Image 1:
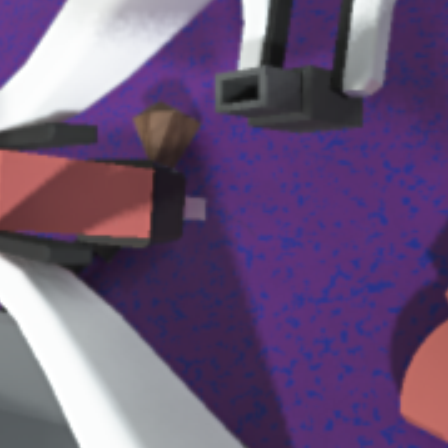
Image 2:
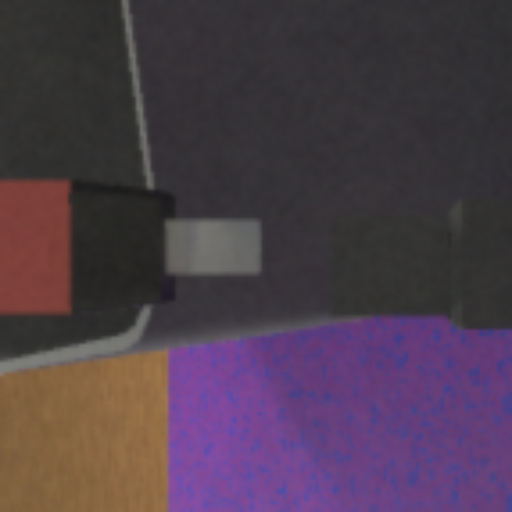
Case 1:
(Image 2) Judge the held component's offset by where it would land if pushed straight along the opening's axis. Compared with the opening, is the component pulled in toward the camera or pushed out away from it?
Pushed out
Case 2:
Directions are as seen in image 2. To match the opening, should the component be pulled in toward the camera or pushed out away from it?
Pulled in
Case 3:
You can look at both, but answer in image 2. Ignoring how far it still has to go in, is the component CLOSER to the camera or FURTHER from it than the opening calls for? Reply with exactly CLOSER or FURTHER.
FURTHER
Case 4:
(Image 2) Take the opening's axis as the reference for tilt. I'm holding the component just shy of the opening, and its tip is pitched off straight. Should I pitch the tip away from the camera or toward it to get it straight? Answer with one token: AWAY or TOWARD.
TOWARD
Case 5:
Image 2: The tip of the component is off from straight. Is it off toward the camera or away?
away
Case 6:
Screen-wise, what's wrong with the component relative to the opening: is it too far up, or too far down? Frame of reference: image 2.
It's too far up on the screen.
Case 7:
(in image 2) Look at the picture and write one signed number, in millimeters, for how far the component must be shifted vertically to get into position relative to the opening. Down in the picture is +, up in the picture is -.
+2.6 mm
